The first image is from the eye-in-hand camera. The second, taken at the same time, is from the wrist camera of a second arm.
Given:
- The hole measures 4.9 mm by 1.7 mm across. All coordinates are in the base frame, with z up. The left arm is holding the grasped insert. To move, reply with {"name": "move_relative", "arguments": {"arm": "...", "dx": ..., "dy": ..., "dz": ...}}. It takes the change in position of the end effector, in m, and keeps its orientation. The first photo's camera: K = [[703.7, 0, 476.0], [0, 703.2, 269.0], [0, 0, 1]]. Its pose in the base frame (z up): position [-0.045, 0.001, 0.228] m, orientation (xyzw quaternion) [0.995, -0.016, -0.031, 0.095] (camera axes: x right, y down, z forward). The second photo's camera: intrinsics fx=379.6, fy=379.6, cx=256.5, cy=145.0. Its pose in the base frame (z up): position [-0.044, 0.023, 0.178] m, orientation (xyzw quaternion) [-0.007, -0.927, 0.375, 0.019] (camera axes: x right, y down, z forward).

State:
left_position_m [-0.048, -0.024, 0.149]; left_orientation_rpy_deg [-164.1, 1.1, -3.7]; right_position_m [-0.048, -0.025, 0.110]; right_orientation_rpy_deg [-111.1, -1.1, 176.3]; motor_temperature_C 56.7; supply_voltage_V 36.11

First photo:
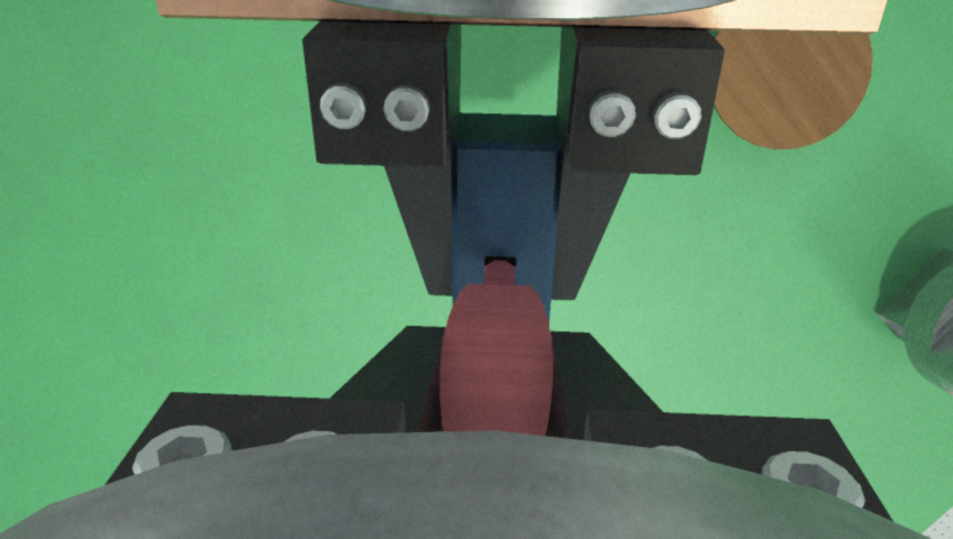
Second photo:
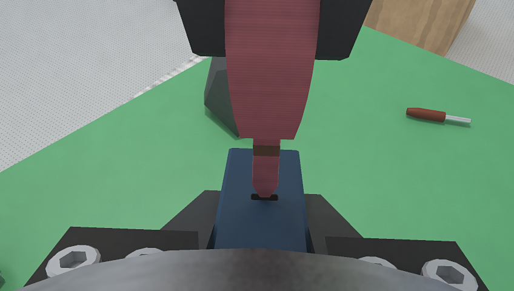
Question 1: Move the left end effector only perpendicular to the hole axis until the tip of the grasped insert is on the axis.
{"name": "move_relative", "arguments": {"arm": "left", "dx": 0.000, "dy": 0.000, "dz": 0.000}}
